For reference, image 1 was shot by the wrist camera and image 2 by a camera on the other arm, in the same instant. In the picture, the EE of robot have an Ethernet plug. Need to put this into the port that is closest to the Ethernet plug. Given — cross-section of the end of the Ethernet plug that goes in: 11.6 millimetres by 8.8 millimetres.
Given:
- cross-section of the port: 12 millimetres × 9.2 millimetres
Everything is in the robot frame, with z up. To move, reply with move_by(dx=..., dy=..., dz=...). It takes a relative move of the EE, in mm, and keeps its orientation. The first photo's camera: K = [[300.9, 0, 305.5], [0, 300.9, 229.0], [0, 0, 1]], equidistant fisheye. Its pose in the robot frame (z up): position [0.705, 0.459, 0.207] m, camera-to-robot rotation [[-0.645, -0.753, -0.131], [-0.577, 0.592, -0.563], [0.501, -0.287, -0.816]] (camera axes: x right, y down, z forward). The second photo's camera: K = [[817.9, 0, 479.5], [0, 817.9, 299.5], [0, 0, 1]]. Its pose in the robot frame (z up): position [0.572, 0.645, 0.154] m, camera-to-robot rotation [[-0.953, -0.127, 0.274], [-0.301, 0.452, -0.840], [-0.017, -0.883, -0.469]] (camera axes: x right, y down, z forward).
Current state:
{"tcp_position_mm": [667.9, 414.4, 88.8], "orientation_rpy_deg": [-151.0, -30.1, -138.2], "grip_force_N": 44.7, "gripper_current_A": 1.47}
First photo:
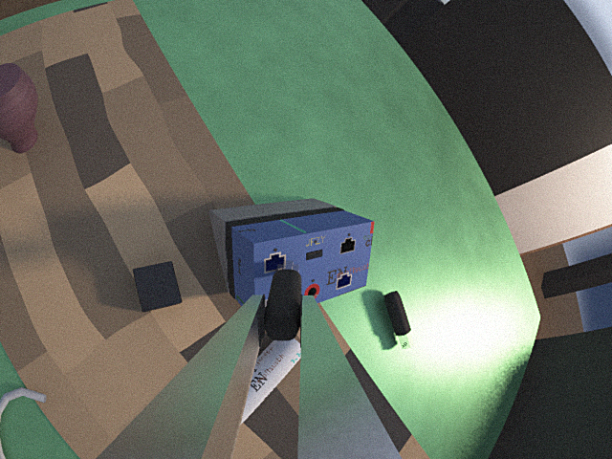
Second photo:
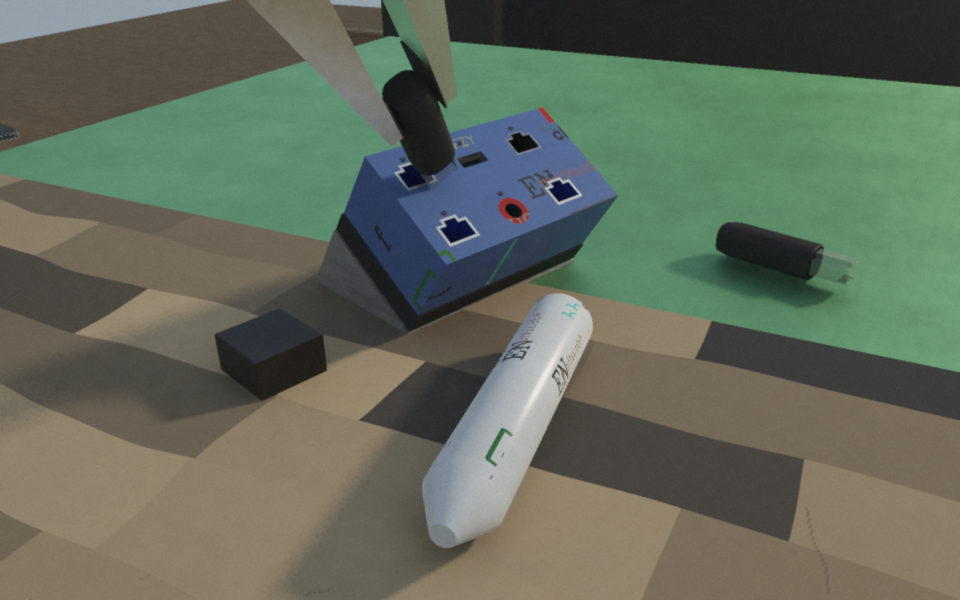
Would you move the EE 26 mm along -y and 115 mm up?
move_by(dx=0.0, dy=-26.0, dz=115.0)

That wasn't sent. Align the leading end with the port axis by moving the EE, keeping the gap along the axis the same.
move_by(dx=6.0, dy=4.6, dz=2.0)
